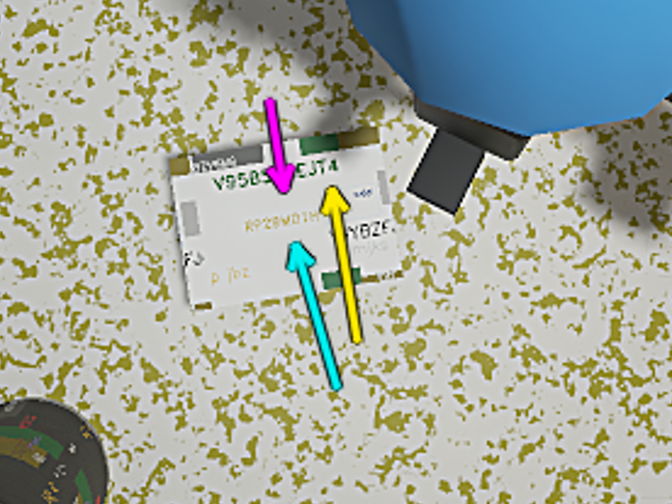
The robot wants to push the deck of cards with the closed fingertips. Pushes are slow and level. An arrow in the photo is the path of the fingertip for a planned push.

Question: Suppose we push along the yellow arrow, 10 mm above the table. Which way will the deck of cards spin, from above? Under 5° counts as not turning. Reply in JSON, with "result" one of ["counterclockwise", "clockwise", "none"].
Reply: {"result": "counterclockwise"}
